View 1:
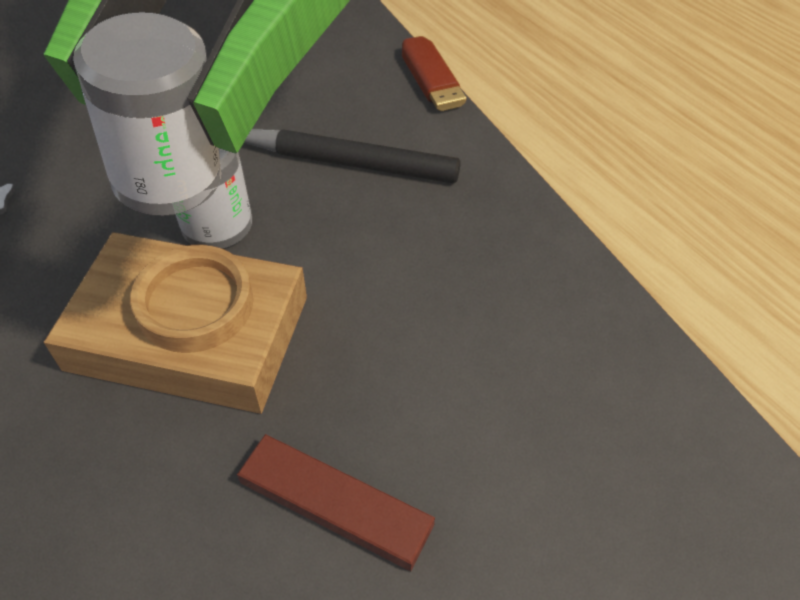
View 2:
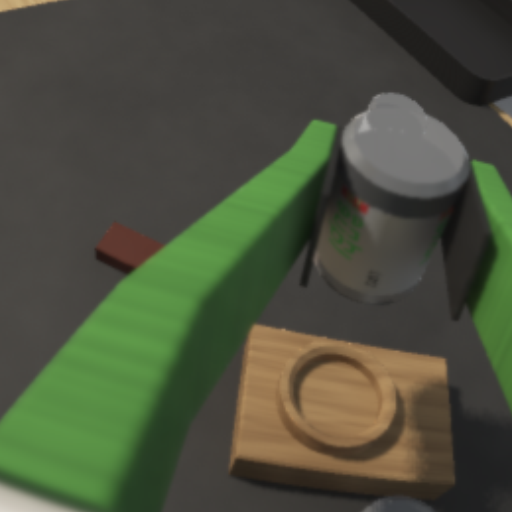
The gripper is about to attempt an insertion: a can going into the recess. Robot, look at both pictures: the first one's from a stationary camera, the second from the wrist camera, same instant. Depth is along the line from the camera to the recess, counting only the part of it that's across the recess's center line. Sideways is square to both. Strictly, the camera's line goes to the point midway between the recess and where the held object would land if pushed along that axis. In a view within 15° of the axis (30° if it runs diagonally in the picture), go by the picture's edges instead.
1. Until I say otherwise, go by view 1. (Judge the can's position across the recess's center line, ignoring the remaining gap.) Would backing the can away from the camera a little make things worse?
No
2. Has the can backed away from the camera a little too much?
No
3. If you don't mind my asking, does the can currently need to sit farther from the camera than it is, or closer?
farther
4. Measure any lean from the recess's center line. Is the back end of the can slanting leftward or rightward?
It slants rightward.
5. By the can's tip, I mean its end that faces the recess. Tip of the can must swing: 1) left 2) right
2
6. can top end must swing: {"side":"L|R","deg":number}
{"side":"L","deg":4}
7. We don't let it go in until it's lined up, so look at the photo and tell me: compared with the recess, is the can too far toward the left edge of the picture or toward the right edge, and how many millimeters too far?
Toward the right edge, 3.6 mm
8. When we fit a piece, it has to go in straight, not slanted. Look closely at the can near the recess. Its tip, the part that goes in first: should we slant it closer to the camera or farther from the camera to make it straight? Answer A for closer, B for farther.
A
